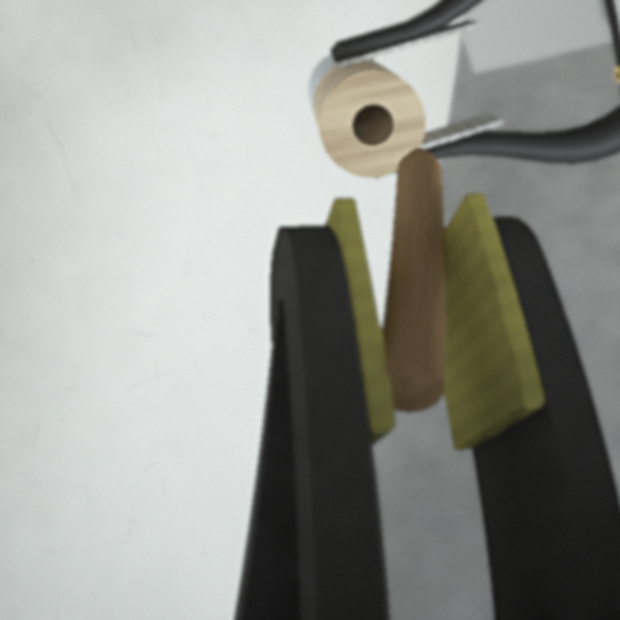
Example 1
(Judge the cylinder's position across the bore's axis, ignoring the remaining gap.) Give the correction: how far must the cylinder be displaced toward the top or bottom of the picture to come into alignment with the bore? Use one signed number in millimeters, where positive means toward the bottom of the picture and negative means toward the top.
+1.3 mm
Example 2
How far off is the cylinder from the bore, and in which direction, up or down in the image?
1.3 mm up
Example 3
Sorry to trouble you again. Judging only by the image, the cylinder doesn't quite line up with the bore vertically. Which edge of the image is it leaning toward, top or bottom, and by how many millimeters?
Top, 1.3 mm
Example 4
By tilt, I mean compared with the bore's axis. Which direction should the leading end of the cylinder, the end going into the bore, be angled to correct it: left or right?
left
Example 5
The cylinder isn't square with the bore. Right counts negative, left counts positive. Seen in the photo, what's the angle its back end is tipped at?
10.9°
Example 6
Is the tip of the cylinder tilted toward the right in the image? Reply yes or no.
yes
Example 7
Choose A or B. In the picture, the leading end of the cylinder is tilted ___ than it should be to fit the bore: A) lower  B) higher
B
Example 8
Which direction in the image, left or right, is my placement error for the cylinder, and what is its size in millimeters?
Right, 2.5 mm
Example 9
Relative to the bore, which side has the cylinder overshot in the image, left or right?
Right
